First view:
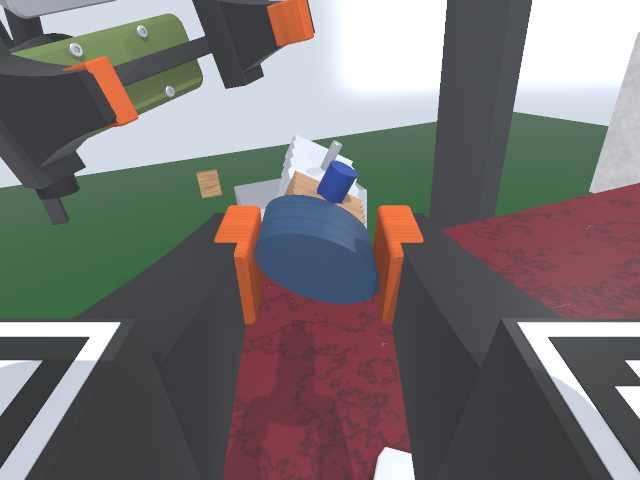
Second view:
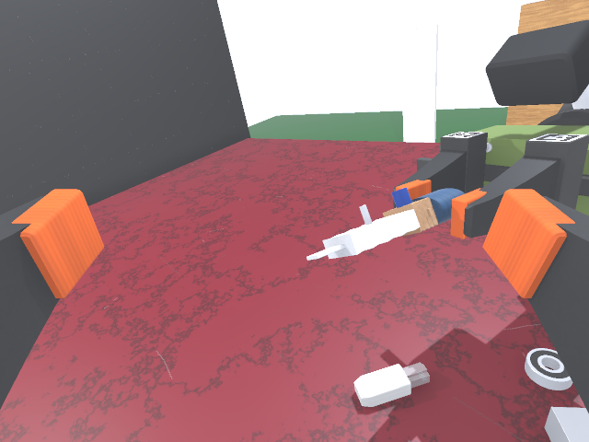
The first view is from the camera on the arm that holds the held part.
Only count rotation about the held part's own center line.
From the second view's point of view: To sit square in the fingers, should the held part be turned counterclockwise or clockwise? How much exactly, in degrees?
clockwise, 25.3 deg

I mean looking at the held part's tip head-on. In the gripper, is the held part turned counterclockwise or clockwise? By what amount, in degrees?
counterclockwise, 25.3 deg
